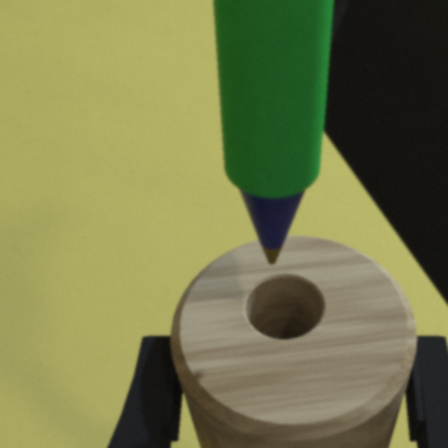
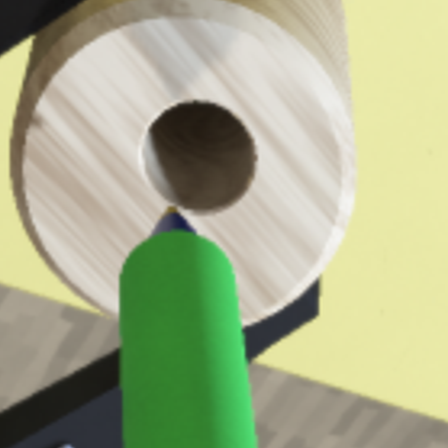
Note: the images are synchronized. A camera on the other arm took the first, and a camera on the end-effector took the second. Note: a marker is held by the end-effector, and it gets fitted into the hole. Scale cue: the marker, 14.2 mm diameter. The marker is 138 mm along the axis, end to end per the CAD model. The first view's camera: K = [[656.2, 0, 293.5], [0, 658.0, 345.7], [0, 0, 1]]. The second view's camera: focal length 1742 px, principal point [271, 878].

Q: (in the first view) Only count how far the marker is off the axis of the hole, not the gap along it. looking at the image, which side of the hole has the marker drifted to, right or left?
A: left

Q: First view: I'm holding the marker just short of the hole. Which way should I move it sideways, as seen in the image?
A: Right.

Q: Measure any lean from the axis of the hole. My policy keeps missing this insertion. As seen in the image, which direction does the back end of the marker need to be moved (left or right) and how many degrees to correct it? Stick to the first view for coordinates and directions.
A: Left, 2 degrees

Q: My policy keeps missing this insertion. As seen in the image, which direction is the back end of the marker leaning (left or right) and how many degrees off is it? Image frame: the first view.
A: Right, 2 degrees

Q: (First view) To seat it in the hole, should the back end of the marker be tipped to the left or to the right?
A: left

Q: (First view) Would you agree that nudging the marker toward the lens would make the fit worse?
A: Yes

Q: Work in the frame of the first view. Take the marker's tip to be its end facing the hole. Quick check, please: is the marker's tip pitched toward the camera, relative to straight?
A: Yes
